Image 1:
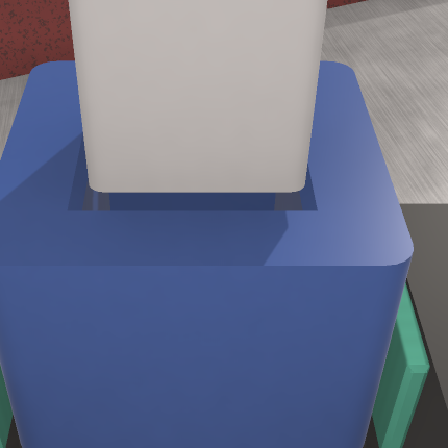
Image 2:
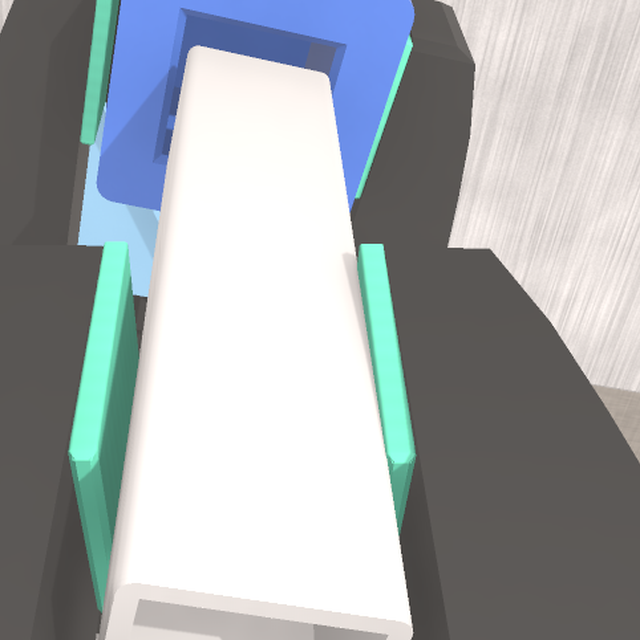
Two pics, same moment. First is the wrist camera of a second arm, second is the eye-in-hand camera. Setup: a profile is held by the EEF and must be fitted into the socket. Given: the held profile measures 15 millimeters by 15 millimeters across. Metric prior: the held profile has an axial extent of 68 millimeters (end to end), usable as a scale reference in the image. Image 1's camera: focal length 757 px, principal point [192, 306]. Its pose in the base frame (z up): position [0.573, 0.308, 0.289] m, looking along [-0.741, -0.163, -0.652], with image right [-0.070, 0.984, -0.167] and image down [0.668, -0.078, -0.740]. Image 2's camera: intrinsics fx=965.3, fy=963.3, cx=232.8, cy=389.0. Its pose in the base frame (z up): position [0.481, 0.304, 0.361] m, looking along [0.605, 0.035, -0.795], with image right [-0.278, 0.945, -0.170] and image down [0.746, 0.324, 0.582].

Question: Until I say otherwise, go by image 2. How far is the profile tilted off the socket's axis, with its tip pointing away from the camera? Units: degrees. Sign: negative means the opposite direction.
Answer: 0
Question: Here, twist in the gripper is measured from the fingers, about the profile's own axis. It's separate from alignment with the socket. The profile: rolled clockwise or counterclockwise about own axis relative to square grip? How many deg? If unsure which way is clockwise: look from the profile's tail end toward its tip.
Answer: Clockwise, 12 degrees
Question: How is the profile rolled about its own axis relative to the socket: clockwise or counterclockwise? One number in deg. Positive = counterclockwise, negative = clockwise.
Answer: 0
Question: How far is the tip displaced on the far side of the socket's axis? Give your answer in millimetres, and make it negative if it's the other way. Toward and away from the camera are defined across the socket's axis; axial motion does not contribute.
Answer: 1.5
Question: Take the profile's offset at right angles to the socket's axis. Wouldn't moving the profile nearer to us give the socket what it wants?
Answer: Yes
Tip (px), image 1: [196, 134]
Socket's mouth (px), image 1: [192, 144]
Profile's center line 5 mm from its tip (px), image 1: [196, 72]
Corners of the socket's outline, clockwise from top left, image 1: [100, 96], [284, 96], [304, 204], [80, 204]
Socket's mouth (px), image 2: [245, 106]
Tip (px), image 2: [245, 126]
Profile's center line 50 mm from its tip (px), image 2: [241, 448]
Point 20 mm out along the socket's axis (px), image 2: [244, 196]
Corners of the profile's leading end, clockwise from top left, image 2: [189, 43], [332, 74], [295, 200], [165, 174]
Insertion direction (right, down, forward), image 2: [0.01, -0.64, 0.77]
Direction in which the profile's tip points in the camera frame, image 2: [0.02, -0.65, 0.76]
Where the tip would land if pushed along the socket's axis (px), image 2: [245, 119]
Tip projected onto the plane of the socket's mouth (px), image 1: [196, 154]
